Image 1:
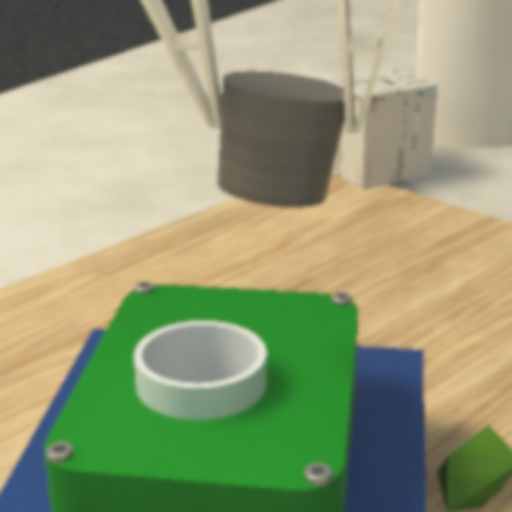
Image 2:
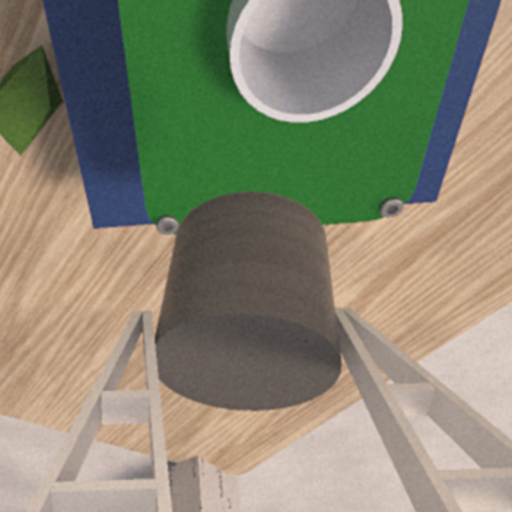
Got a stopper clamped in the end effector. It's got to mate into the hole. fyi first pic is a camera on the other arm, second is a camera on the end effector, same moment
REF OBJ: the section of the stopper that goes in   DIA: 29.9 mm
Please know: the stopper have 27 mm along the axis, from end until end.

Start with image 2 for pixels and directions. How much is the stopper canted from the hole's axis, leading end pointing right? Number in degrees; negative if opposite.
+8.5
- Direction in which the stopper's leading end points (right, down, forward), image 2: [0.11, -0.85, 0.51]
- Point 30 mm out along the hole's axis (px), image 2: (341, 134)
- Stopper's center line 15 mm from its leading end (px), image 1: (280, 132)
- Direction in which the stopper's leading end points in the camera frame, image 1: [-0.12, 0.91, 0.40]
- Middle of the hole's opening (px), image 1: (200, 352)
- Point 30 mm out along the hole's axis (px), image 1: (196, 248)

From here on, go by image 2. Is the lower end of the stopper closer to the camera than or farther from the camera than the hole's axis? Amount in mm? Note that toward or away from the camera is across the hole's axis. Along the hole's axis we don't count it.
11.1 mm farther
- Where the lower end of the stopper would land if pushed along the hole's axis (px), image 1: (271, 328)
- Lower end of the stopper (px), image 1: (271, 189)

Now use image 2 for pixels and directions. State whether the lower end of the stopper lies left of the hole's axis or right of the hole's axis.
Left
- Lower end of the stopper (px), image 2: (249, 246)
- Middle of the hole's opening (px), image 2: (314, 47)
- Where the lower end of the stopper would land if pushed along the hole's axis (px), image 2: (231, 121)

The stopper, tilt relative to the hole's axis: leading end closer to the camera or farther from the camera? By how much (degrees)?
3.2 deg closer

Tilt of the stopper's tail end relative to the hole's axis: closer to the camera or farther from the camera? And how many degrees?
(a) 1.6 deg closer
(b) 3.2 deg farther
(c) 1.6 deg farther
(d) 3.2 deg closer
b

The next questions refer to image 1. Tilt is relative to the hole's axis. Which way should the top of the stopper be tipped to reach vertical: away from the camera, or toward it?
toward

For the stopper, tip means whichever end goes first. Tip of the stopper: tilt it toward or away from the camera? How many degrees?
Away, 3.9°
